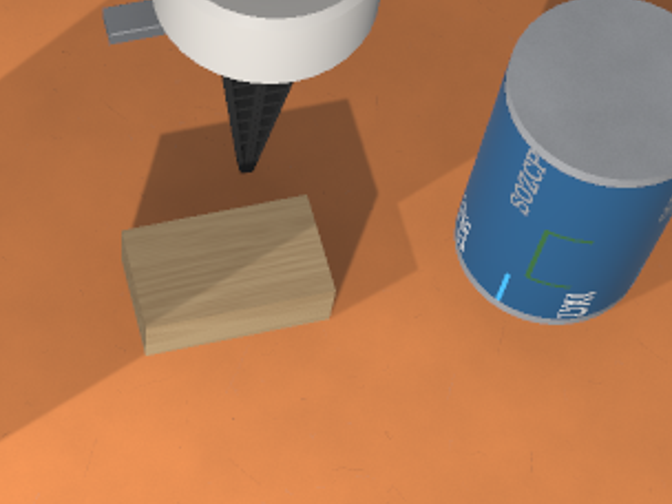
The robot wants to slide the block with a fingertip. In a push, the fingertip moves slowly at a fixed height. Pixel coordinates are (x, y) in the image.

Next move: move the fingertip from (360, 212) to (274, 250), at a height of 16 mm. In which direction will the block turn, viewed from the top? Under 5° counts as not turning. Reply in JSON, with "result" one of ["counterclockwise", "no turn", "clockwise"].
{"result": "no turn"}
